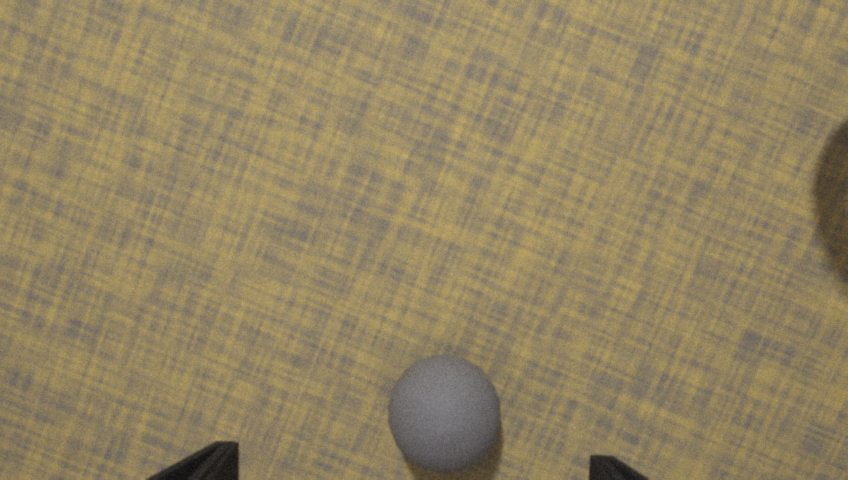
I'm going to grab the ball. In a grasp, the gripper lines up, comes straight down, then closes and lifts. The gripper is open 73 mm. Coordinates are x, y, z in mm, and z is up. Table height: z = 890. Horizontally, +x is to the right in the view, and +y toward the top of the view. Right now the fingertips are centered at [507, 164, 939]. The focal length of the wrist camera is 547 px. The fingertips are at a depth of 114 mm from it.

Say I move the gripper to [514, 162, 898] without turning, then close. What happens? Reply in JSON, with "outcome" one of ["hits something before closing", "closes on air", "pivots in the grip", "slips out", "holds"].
{"outcome": "holds"}
